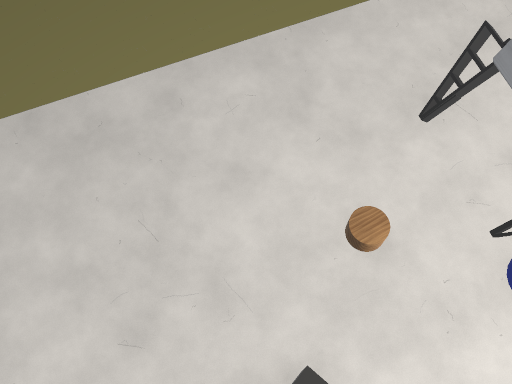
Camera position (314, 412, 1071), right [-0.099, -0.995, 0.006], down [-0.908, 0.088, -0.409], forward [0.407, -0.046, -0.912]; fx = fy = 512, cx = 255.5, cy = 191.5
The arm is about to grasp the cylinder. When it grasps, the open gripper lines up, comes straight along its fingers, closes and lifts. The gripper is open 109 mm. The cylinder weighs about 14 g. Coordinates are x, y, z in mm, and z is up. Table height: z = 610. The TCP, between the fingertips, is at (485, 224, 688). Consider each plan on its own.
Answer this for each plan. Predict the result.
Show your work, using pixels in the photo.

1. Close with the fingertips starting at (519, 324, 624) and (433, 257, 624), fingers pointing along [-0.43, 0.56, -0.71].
Open fingertips: (322, 180) and (409, 259)
Their height above the table: 14 mm
Way in: clear.
The fingers overlap it by 15 mm from their tips.
Width at the pads: 37 mm
Once gripped, the pads press on it head-on.
Weight: about 14 g
Center of mass: (367, 229)
The pads can hold that.
Answer: It's held firmly, and lifts cleanly.

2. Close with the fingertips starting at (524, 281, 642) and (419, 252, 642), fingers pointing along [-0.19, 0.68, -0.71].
Open fingertips: (368, 163) and (425, 268)
Their height above the table: 32 mm
Way in: clear.
Between the pads: nothing. They close 11 mm short of it.
Answer: The fingers miss it, and close on air.

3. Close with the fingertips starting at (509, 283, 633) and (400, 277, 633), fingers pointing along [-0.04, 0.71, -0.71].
Open fingertips: (368, 182) and (398, 295)
Their height above the table: 23 mm
Way in: clear.
The fingers overlap it by 4 mm from their tips.
They meet a corner or a slope.
That's too steep for friction to hold.
Answer: It slips out as the fingers close.

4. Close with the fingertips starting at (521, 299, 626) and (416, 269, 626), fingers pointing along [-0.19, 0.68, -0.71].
Open fingertips: (348, 176) and (401, 279)
Their height above the table: 16 mm
Way in: clear.
The fingers overlap it by 14 mm from their tips.
Width at the pads: 37 mm
Once gripped, the pads press on it about 5° from head-on.
Weight: about 14 g
Center of mass: (367, 229)
The pads can hold that.
Answer: It's held firmly, and lifts cleanly.

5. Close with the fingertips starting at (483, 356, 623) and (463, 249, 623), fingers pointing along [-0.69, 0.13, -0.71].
Open fingertips: (294, 218) and (411, 228)
Their height above the table: 13 mm
Way in: clear.
The fingers overlap it by 17 mm from their tips.
Width at the pads: 36 mm
Once gripped, the pads press on it head-on.
Weight: about 14 g
Center of mass: (367, 229)
The pads can hold that.
Answer: It's held firmly, and lifts cleanly.

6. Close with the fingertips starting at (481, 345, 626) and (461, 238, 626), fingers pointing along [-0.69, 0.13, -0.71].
Open fingertips: (306, 218) and (423, 228)
Their height above the table: 16 mm
Way in: clear.
The fingers overlap it by 14 mm from their tips.
Width at the pads: 37 mm
Once gripped, the pads press on it head-on.
Weight: about 14 g
Center of mass: (367, 229)
The pads can hold that.
Answer: It's held firmly, and lifts cleanly.
